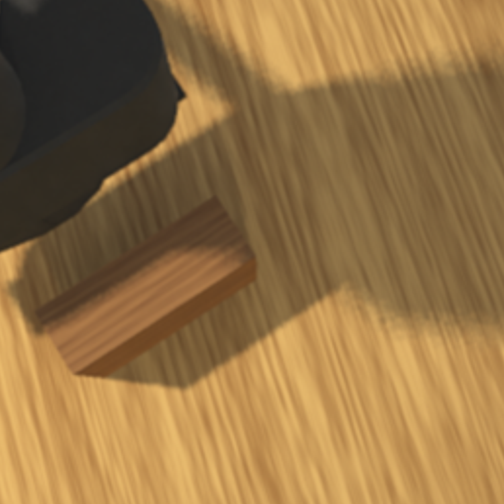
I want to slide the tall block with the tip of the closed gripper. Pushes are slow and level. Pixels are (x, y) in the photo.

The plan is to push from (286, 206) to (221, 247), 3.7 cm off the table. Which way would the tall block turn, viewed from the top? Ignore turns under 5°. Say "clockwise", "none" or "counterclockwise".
none

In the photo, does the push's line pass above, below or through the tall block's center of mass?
Through it

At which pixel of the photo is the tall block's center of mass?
(155, 293)

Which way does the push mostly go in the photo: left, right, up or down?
left
